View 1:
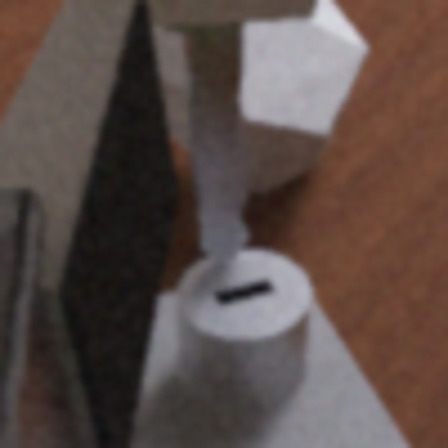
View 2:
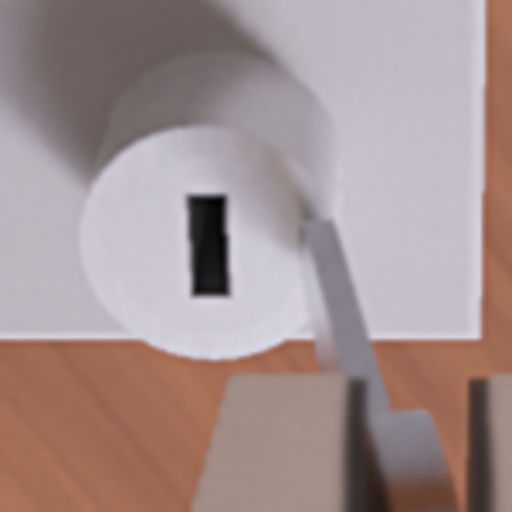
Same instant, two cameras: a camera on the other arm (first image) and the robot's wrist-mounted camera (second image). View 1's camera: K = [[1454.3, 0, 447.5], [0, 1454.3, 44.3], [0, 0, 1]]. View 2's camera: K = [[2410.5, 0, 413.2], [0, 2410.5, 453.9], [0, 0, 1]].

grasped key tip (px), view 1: (225, 257)
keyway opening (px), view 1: (244, 292)
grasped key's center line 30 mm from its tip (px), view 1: (214, 48)
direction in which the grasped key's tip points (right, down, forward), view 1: [-0.02, 0.92, 0.40]
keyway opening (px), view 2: (208, 246)
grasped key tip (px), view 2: (315, 249)
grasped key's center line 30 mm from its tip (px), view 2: (379, 486)
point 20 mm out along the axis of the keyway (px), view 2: (184, 396)
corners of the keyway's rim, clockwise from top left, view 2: (184, 192), (227, 192), (232, 298), (190, 298)
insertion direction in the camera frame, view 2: [0.00, -0.52, 0.86]
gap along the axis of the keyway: 0.3 mm
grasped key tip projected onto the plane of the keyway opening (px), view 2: (315, 247)
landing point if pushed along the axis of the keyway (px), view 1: (225, 259)

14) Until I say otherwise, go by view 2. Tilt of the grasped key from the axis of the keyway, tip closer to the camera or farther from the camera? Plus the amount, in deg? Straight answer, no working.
farther, 1 degree

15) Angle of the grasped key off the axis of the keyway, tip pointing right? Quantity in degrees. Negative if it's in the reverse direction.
-9

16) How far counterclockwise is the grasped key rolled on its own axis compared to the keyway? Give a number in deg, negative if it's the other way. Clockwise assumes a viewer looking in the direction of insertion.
1

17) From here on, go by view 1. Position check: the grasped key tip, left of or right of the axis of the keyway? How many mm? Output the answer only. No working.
left, 2.5 mm

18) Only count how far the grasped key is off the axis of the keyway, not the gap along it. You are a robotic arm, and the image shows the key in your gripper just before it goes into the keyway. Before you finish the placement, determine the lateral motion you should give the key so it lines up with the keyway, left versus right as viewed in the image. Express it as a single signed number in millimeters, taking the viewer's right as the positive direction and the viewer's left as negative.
+2.5 mm

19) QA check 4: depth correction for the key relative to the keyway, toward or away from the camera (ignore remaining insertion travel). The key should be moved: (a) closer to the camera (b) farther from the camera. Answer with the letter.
a

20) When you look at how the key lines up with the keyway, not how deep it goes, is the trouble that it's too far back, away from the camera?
Yes
